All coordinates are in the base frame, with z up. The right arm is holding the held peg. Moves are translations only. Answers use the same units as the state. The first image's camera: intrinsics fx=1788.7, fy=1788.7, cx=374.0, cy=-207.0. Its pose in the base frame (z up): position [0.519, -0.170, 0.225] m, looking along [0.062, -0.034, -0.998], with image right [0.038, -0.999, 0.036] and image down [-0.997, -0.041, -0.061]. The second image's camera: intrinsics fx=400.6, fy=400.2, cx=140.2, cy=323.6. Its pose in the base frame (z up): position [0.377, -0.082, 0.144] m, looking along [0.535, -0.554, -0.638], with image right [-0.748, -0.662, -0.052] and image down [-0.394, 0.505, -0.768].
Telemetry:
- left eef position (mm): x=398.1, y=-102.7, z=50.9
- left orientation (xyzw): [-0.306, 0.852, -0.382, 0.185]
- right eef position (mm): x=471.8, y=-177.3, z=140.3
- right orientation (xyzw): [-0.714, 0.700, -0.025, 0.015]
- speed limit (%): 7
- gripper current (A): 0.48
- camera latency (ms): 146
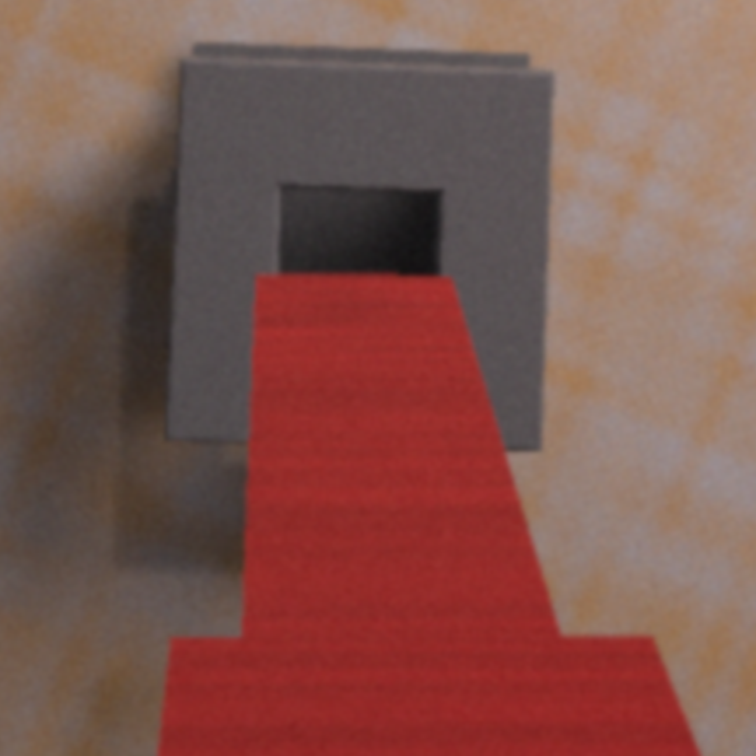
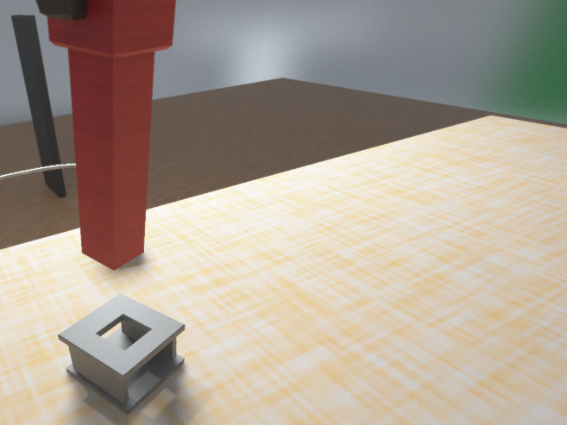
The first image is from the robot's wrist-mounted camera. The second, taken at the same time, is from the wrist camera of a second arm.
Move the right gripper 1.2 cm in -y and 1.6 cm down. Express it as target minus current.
x=0.0, y=-12.0, z=-16.0
